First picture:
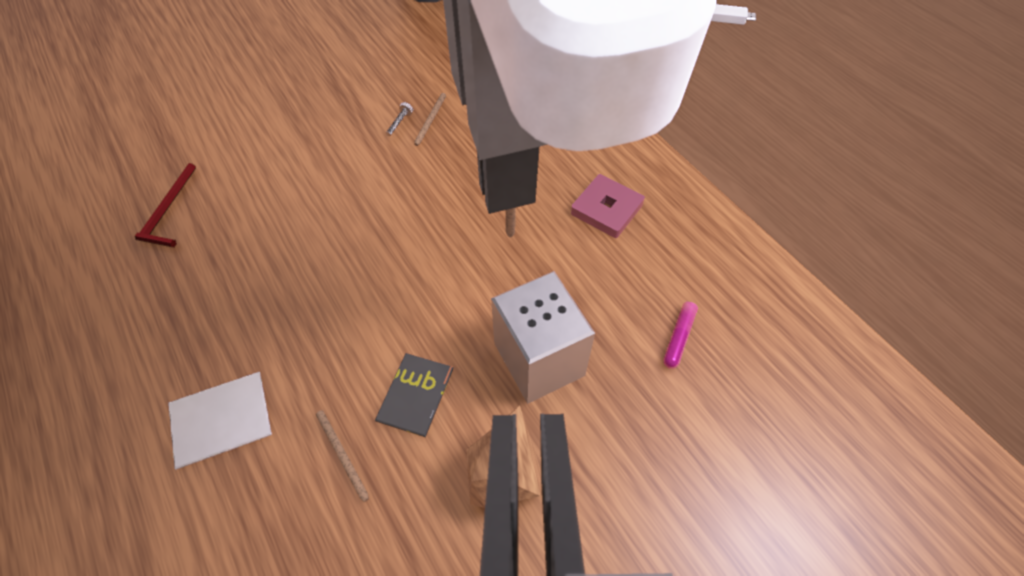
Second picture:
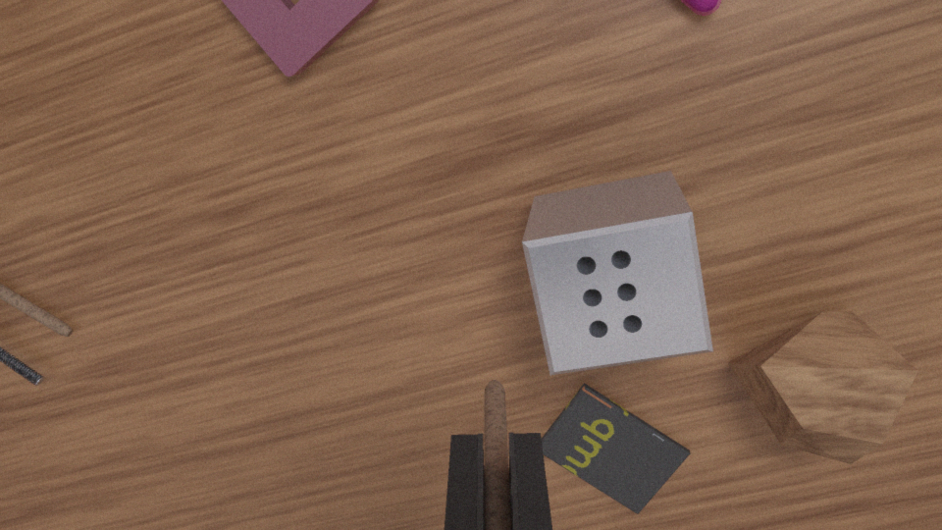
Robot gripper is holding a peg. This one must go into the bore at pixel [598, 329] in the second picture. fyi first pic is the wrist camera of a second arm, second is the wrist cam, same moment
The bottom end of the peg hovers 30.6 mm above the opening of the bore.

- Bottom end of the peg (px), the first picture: [510, 234]
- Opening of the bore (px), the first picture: [523, 310]
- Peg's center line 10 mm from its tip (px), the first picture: [510, 222]
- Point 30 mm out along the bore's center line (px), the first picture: [524, 273]
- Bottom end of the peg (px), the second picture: [494, 385]
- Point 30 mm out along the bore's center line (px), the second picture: [600, 387]
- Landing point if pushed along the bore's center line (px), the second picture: [508, 327]
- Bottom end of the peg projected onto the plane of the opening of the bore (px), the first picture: [511, 273]

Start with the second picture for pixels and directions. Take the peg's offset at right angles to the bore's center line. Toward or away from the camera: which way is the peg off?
Away from the camera

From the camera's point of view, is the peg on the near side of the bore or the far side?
The far side.

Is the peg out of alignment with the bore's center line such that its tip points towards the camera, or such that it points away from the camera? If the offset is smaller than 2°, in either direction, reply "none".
none

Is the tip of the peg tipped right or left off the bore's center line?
Left

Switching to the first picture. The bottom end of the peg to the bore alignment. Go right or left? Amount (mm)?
6.0 mm right

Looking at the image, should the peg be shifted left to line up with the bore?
No
